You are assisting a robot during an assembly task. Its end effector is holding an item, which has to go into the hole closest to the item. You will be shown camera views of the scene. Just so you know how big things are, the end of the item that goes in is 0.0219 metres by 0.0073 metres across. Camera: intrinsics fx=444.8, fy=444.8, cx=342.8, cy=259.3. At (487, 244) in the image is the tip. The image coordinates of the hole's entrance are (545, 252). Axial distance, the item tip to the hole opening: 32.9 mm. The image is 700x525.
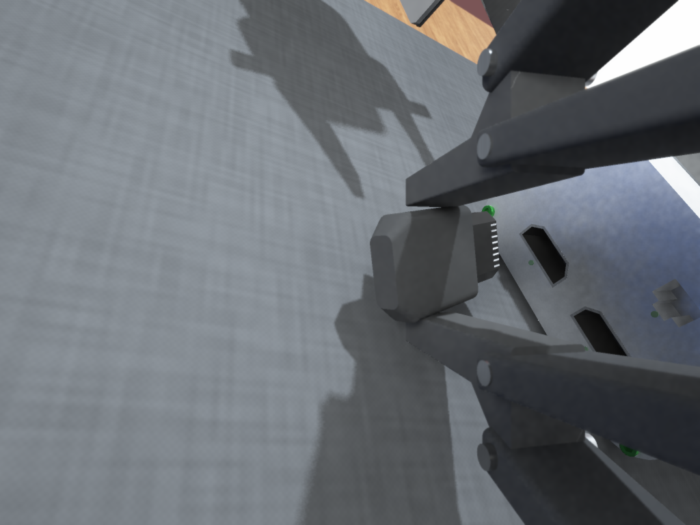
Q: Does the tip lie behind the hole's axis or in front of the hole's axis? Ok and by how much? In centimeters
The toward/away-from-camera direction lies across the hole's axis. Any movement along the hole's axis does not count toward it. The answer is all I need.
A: 0.1 cm behind
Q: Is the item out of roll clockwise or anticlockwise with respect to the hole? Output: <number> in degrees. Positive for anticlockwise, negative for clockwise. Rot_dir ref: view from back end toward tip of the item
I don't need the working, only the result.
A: -35
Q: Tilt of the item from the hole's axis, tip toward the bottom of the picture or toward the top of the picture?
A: Up
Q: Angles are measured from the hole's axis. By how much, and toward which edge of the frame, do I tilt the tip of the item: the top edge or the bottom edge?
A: 10° toward the bottom edge
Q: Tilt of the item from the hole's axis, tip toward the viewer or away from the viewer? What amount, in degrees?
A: 9° away
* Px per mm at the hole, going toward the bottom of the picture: 2.7
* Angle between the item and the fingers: 60°
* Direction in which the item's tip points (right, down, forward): [0.71, -0.16, 0.68]
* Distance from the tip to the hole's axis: 0.2 cm
